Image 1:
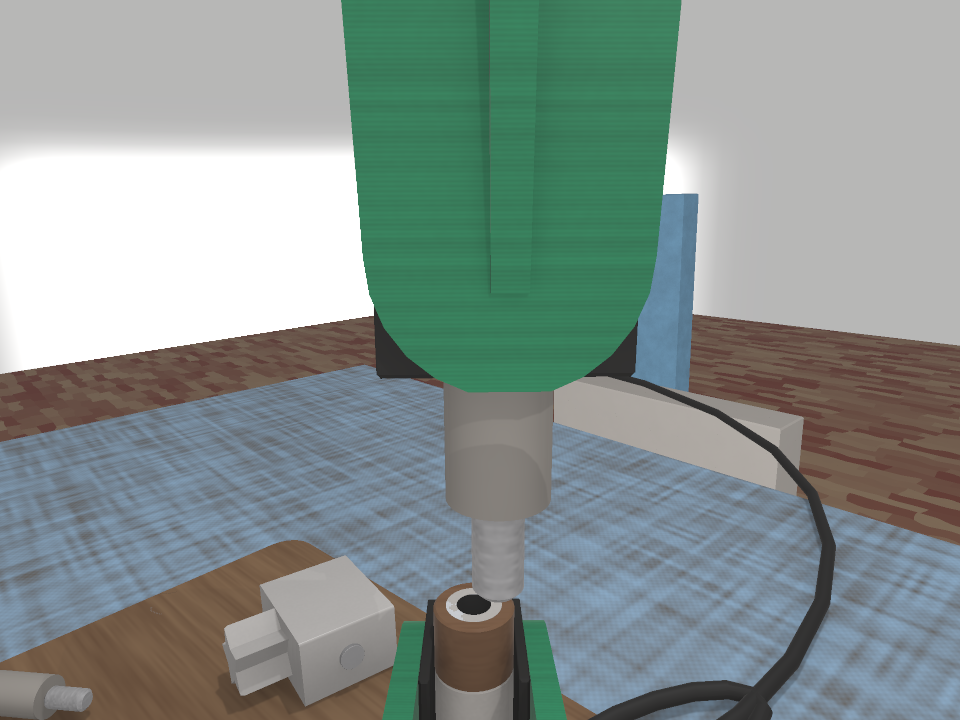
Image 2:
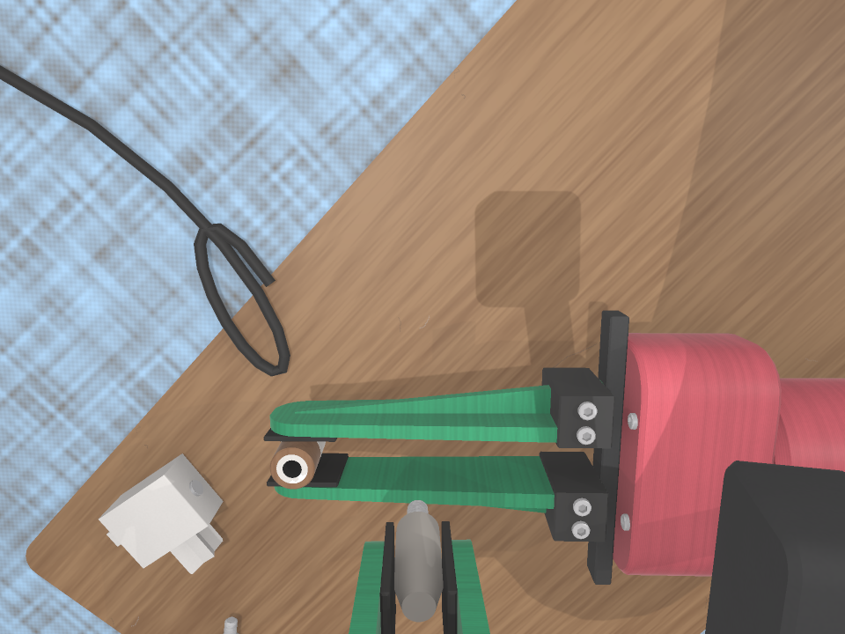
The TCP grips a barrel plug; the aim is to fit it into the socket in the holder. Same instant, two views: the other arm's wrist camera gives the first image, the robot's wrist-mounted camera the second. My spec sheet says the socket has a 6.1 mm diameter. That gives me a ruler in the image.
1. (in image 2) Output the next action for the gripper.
Move the barrel plug 38 mm left and 12 mm away from the camera. Then push it straight in.
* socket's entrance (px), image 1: [473, 604]
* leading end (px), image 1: [497, 591]
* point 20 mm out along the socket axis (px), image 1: [473, 500]
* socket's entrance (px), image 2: [292, 469]
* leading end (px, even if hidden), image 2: [417, 507]
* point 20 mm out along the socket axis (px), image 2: [277, 501]
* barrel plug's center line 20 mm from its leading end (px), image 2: [418, 553]
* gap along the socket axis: 29 mm
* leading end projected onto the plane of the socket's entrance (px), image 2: [416, 460]
